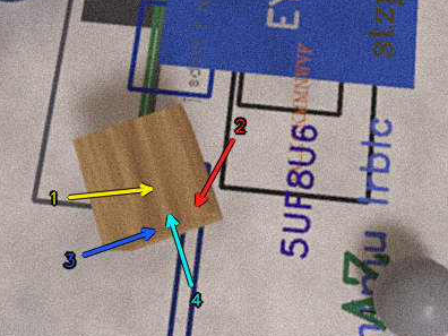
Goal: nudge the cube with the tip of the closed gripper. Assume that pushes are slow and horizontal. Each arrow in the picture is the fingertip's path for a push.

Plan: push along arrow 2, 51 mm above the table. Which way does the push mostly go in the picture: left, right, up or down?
down

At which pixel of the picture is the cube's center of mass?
[154, 182]

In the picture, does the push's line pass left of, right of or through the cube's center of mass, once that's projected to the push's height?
Right of it

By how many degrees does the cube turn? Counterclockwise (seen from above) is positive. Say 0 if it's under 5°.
-22
